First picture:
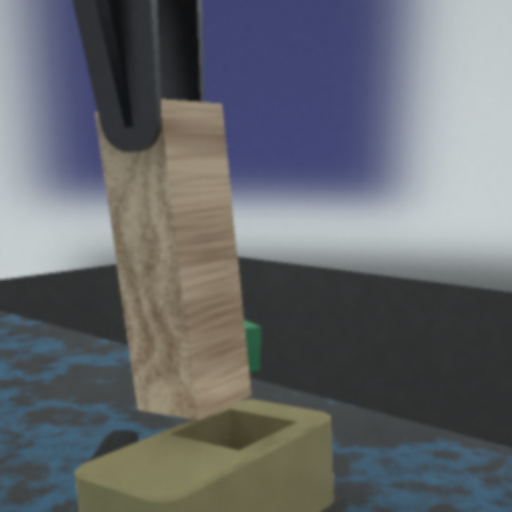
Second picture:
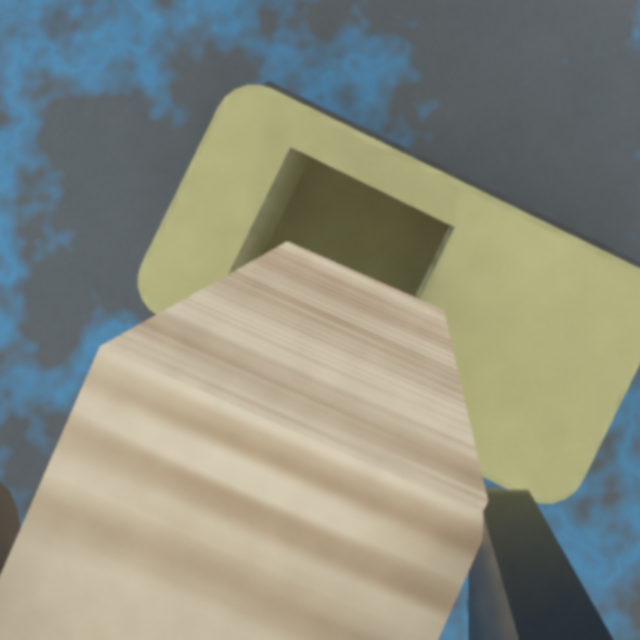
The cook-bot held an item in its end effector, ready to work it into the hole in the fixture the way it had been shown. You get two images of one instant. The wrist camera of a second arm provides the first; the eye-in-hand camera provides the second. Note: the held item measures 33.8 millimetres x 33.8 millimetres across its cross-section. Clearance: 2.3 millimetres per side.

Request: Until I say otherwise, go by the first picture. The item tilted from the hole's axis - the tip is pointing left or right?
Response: right
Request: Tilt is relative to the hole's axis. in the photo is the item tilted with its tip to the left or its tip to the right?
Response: right
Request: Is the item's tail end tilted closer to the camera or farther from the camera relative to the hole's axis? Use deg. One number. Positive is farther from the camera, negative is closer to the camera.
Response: 0
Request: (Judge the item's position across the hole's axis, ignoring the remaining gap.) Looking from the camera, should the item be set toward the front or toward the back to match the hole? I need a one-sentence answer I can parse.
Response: It should be set toward the front.
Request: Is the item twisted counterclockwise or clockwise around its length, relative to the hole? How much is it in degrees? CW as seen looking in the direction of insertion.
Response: 2° counterclockwise
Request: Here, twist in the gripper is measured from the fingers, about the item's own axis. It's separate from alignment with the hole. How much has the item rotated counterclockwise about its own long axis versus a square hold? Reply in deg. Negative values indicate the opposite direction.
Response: -23
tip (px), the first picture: [195, 402]
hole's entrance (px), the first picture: [234, 427]
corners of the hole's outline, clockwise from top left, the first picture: [169, 434], [230, 408], [297, 421], [239, 450]
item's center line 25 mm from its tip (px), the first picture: [188, 345]
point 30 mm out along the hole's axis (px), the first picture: [229, 359]
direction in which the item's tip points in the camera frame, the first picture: [0.08, 0.96, 0.25]
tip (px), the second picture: [331, 353]
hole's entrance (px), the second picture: [332, 269]
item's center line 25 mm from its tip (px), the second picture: [319, 380]
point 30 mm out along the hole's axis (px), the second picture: [315, 280]
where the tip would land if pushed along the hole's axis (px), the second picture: [336, 345]
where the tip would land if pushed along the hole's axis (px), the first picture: [197, 428]
